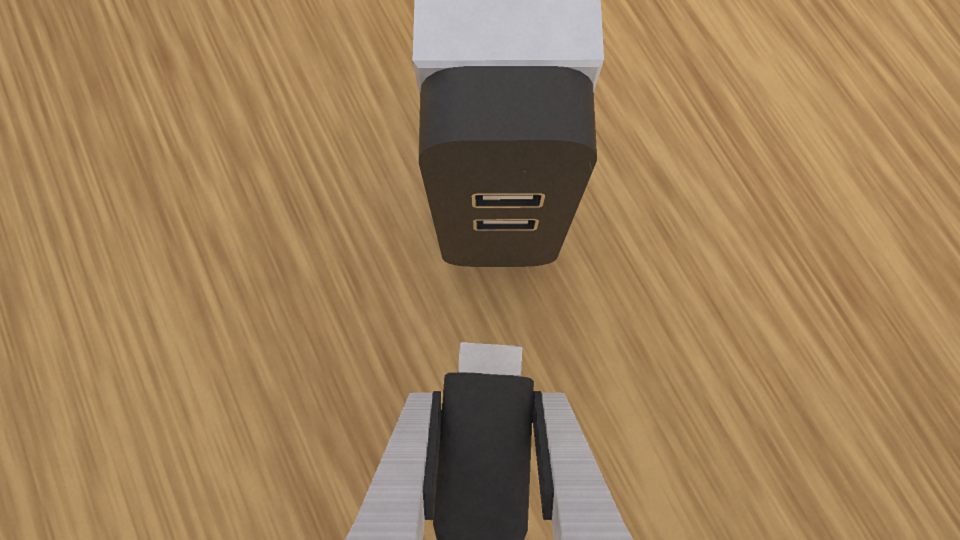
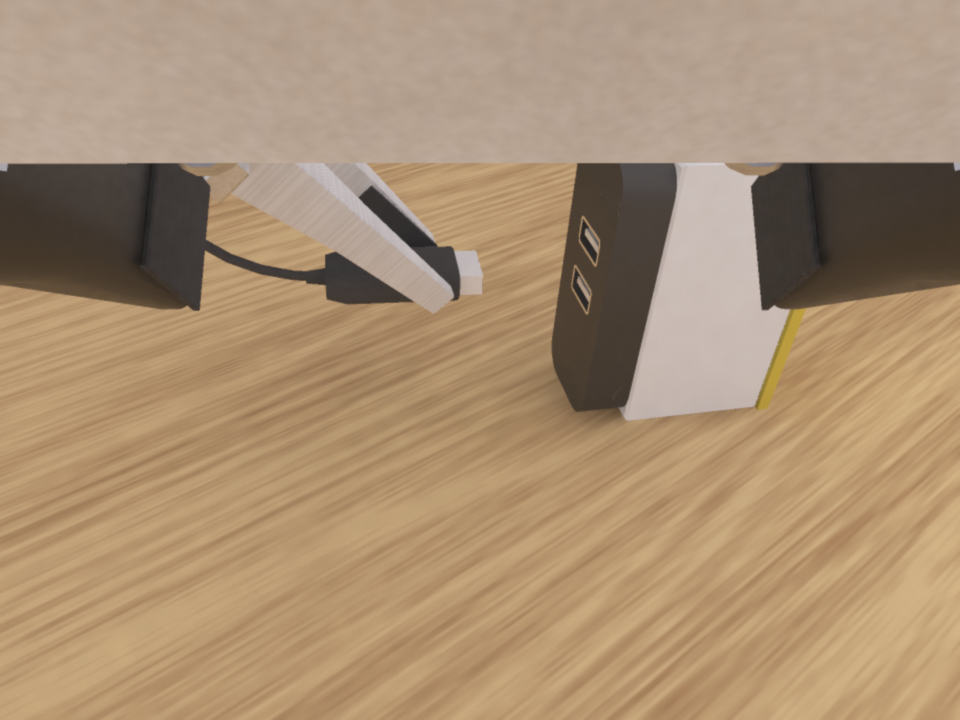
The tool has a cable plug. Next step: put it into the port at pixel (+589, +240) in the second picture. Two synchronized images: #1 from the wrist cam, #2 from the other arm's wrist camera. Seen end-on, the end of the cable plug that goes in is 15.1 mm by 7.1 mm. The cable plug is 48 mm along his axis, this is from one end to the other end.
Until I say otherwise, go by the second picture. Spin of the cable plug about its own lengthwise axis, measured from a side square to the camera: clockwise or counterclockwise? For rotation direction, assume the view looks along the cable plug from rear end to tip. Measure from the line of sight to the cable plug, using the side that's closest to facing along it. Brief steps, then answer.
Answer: Across its tip, its midline runs from (478, 281) to (479, 262)
Square to the camera, that would run from (479, 283) to (478, 260)
So it's rolled about 32° clockwise
So: Clockwise
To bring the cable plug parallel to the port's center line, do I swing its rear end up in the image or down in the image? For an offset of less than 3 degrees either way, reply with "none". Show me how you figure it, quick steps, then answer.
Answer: Tip at (478, 272)
30 mm back along its center line: (383, 275)
If it were straight, that would be at (384, 278)
The difference has a component of 3.4 px up in the image
At about 3.25 px/mm, that's 3.4 / 3.25 = 1.0 mm
Its rear end leans asin(1.0 / 30) = 2° that way, so its tip points down in the image
So: none
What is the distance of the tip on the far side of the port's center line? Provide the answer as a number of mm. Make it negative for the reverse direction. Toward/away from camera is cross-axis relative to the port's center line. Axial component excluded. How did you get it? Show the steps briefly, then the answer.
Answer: The second picture: tip at (478, 272), port at (589, 240)
The first picture: tip at (491, 346), port at (507, 200)
Let g be the gap along the axis, d the offset away from the second picture's camera, and s the offset downward in the second picture
s ≈ 7.6 mm
In the second picture it looks 35.0 mm out along the axis: 0.94 g + 0.35 d - 0.01 s = 35.0
In the first picture it looks -4.6 mm across the axis (right is positive): -0.87 d + 0.49 s = -4.6
Solving: g = 33.8 mm, d = 9.6 mm
So: 9.6
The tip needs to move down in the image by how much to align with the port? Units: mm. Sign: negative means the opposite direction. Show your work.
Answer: Tip at (478, 272), port at (589, 240)
Gap along the axis ≈ 33.8 mm
Pushed straight in, it lands at (579, 265)
Its miss has a component of 23.9 px down in the image
Scale that way ≈ 3.16 px/mm
Offset = 23.9 / 3.16 = 7.6 mm
So: -7.6
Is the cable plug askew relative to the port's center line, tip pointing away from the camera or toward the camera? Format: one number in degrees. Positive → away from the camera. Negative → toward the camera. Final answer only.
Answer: -3
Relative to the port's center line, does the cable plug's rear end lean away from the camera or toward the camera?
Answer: Away
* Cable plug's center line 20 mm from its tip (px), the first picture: (486, 429)
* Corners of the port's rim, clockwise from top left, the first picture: (475, 194), (542, 194), (539, 206), (475, 206)
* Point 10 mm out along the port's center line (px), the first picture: (508, 239)
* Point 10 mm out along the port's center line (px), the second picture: (558, 242)
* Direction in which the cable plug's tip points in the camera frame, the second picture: [0.99, -0.05, 0.16]
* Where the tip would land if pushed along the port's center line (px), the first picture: (490, 216)
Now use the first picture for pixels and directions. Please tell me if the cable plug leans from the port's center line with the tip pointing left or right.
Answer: Right
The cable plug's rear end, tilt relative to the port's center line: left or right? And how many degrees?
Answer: 4 degrees left
